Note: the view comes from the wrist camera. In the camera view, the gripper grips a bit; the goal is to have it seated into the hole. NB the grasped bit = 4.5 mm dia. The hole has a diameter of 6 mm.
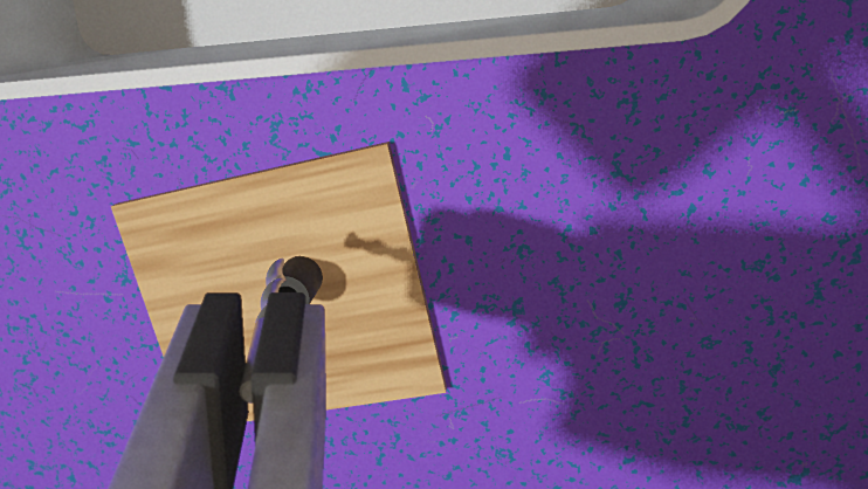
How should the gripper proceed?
Swing the bit's rear end 10° left and 4° toward the top of the picture, pivoting on its leading end. Shift the bit 1.4 mm left and 12.2 mm toward the bottom of the picture. Then guide it straight in.
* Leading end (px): (278, 266)
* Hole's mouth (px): (286, 298)
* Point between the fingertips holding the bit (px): (258, 355)
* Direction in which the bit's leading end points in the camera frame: [0.00, -0.42, 0.91]
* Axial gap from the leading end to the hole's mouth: 11.5 mm
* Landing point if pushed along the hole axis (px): (290, 250)
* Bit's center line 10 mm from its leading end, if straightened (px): (266, 281)
